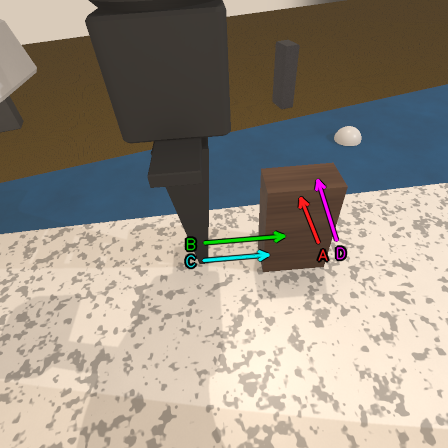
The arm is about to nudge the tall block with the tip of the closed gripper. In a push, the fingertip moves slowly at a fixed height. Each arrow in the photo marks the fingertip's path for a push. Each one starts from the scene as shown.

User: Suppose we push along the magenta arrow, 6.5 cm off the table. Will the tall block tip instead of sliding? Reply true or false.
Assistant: true

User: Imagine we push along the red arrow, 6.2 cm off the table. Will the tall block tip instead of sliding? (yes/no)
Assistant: yes
